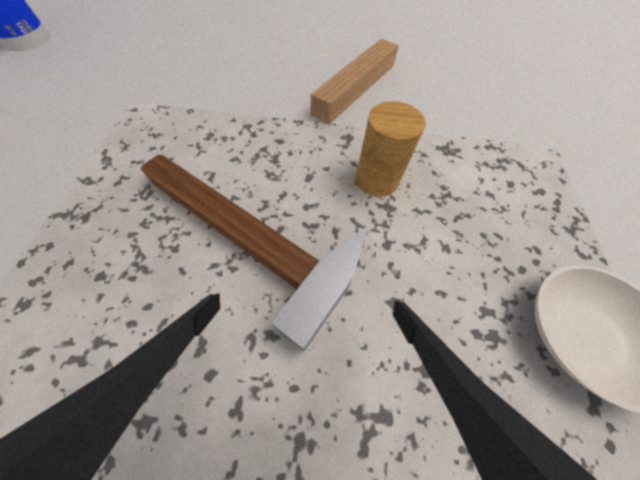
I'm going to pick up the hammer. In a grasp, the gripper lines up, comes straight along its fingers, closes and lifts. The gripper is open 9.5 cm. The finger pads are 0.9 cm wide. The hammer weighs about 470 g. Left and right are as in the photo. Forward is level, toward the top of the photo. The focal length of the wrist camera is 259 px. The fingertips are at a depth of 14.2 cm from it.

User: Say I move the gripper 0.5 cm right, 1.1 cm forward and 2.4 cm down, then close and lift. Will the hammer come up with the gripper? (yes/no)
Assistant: no

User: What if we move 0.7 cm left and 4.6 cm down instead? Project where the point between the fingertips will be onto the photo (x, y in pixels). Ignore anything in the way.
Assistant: (298, 320)

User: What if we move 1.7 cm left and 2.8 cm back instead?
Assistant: (272, 360)

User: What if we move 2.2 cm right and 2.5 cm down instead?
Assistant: (342, 314)

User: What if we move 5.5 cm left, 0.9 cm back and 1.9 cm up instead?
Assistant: (187, 312)
